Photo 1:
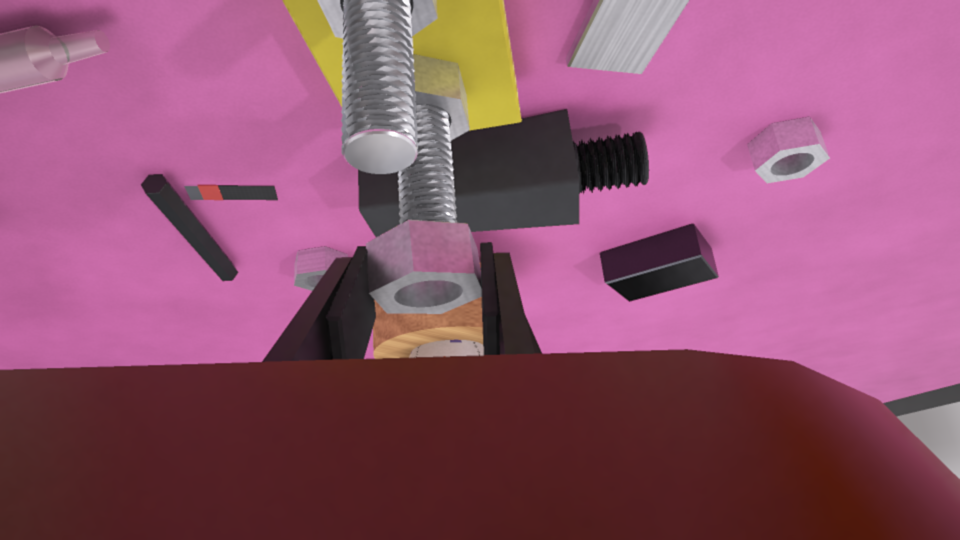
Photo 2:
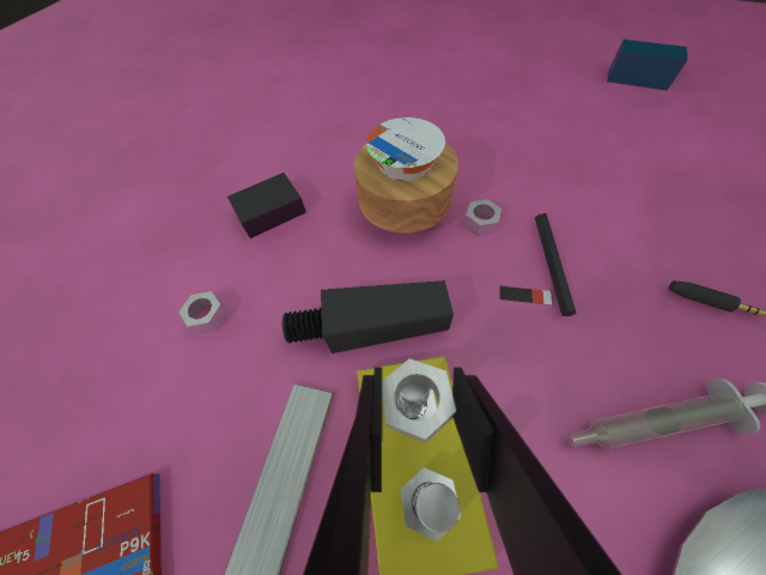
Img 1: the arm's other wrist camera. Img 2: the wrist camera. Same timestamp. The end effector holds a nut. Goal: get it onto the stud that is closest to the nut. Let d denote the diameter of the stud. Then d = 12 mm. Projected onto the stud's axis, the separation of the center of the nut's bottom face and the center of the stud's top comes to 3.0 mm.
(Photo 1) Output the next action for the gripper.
Swing the nut's back end 3 degrees left, pivoting on its leading end. Move the nut 1.2 mm right and 7.6 mm farther from the camera. Then guide it straight on.
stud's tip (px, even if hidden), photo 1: (429, 248)
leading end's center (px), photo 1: (423, 245)
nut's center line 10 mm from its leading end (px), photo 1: (428, 293)
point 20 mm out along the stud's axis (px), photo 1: (435, 342)
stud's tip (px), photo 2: (413, 381)
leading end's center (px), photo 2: (417, 404)
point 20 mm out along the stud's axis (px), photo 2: (415, 362)
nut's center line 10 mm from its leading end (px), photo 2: (417, 396)
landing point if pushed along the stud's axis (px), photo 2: (417, 406)
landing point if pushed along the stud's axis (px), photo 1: (422, 231)
